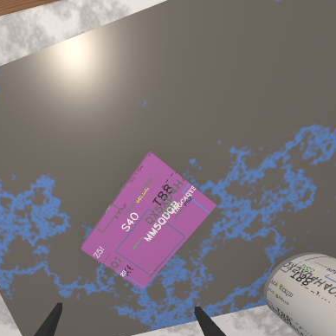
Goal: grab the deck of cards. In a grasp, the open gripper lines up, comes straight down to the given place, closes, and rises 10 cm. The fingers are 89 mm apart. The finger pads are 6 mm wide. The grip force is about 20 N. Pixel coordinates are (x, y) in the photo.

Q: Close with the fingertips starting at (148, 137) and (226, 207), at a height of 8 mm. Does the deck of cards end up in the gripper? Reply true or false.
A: false
